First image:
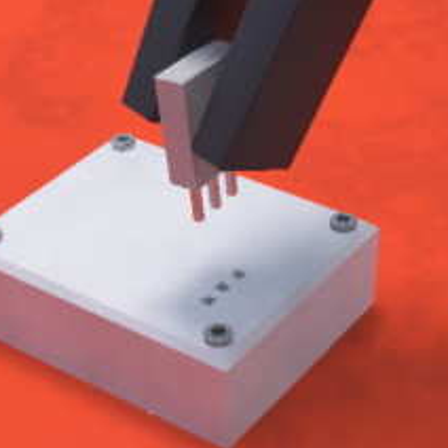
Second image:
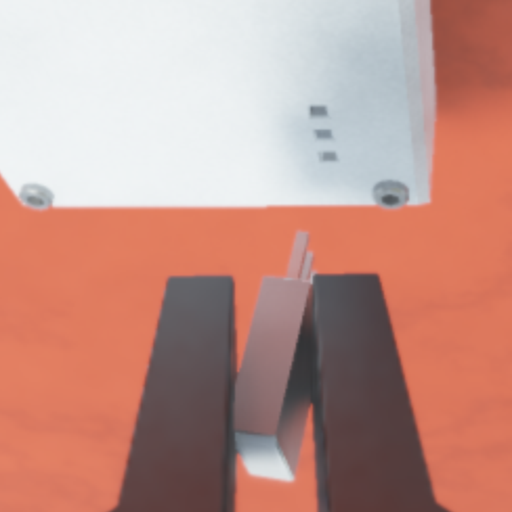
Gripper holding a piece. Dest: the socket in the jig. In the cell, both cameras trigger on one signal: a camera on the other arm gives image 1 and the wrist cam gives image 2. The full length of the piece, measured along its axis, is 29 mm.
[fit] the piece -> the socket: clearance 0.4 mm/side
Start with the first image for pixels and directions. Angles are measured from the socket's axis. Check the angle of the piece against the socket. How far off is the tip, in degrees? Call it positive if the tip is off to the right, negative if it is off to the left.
+5°

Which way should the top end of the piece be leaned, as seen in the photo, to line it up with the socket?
Right

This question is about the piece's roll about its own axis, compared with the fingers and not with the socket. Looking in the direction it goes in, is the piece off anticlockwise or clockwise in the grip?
anticlockwise

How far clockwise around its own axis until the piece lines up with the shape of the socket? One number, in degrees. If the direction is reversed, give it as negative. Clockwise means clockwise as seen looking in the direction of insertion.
-2

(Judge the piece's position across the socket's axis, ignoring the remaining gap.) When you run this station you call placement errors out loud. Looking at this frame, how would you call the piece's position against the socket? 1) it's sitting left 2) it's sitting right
1

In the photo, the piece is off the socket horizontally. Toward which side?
The left side

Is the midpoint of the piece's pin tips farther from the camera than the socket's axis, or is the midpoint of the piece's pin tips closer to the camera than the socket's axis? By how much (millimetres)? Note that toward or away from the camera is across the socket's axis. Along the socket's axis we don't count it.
Closer, 0.9 mm

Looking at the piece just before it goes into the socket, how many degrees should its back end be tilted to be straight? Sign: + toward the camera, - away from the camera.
+3°

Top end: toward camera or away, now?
away
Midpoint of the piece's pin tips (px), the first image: (216, 206)
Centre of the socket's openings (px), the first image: (223, 286)
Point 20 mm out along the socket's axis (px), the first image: (221, 199)
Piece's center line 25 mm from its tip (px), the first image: (200, 81)
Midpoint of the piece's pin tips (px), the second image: (308, 254)
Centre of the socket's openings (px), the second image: (323, 135)
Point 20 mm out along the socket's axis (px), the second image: (308, 255)
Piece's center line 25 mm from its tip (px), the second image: (267, 426)
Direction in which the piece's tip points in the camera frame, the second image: [0.22, -0.88, 0.42]
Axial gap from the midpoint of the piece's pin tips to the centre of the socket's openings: 19.0 mm
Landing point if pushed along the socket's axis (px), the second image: (322, 141)
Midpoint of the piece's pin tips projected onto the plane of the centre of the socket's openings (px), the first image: (217, 289)
